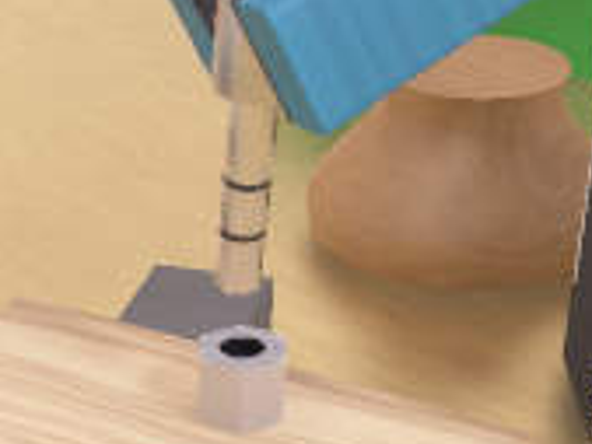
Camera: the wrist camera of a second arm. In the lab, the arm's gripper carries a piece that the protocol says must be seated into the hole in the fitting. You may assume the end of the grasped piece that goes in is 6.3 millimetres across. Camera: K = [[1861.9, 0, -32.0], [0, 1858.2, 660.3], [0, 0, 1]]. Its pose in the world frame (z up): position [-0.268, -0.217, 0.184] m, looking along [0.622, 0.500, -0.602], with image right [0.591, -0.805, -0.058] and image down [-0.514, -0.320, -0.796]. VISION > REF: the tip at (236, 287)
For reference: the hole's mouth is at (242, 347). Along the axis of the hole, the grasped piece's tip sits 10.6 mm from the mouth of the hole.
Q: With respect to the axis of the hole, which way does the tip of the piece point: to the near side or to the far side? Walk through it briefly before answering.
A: If it were straight, the piece would be seen about 64° from end-on
It's seen about 58° from end-on
Its top leans 64 - 58 = 6° to the near side, so its tip points to the far side
So: far side
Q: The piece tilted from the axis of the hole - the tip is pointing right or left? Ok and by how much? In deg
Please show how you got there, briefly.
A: Tip at (236, 287)
30 mm back along its center line: (256, 83)
If it were straight, that would be at (243, 72)
The difference has a component of 13.5 px right
At about 7.95 px/mm, that's 13.5 / 7.95 = 1.7 mm
Its top leans asin(1.7 / 30) = 3° that way, so its tip points left
So: left, 3°
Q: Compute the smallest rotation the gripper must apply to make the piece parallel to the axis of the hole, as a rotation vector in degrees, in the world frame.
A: [-6, 4, 0]
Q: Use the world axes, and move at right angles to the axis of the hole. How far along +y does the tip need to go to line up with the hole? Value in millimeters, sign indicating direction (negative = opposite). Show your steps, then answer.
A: Move right ≈ 1.0 mm, along [0.48, -0.88, 0.00]
Move to the far side ≈ 2.7 mm, along [0.88, 0.48, 0.00]
y: 1.0 × -0.88 + 2.7 × 0.48 = 0.4 mm
So: 0.4
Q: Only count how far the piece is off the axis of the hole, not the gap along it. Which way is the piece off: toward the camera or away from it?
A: Toward the camera, 2.7 mm.
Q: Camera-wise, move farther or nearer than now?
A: Farther
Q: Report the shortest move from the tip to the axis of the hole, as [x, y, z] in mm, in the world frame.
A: [2.9, 0.4, 0.0]
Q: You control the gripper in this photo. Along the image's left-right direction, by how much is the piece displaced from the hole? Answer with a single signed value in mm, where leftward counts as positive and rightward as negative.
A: +1.0 mm
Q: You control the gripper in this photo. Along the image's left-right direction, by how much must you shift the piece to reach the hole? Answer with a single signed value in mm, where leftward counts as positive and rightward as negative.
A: -1.0 mm
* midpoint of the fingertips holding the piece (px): (238, 55)
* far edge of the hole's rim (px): (242, 336)
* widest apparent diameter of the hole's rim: 46 px
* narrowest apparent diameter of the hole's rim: 22 px
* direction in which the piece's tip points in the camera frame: [0.02, 0.72, 0.69]
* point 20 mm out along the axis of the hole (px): (246, 215)
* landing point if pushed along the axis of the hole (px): (234, 356)
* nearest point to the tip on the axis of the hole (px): (244, 278)
